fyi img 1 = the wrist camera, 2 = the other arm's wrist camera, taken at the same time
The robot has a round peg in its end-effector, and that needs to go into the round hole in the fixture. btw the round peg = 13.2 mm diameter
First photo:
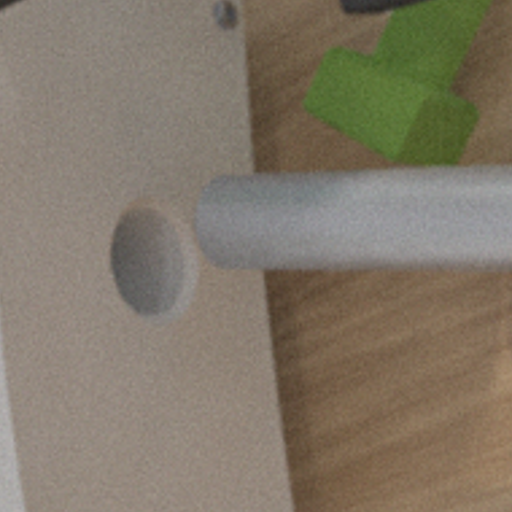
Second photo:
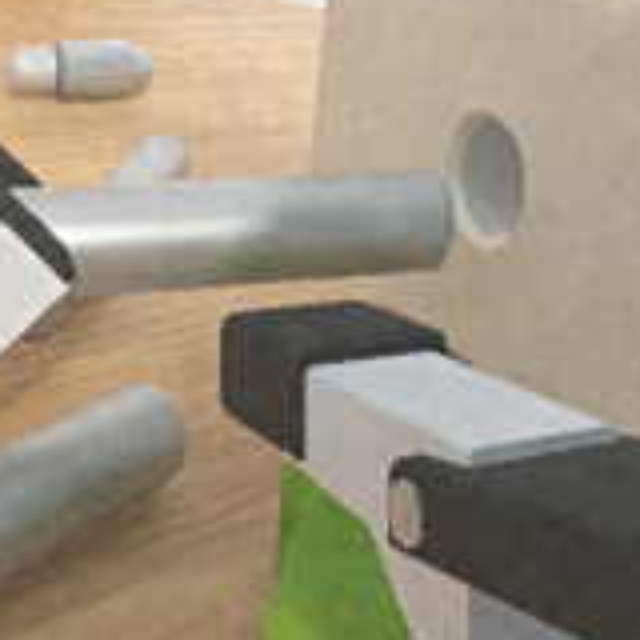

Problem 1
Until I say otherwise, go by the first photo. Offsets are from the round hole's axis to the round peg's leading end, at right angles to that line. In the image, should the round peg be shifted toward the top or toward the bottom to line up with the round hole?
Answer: Toward the bottom
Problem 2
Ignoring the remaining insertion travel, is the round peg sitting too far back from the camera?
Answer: Yes.
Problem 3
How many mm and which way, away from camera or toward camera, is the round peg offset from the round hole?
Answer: 4.1 mm away from the camera.
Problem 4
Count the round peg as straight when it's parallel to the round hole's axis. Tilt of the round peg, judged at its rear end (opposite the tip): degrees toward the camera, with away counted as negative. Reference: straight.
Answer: -2°
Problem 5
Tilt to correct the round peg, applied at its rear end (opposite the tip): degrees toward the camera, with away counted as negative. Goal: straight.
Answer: 2°
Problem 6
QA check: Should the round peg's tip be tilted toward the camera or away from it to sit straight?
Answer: The tip should be tilted 2° away from the camera.
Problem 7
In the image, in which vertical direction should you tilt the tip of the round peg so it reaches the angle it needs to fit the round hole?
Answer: Down
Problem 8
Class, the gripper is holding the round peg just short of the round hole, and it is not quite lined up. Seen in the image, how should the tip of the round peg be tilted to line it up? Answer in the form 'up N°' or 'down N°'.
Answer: down 7°
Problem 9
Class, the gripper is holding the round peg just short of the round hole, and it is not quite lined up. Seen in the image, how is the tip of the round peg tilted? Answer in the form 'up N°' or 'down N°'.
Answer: up 7°
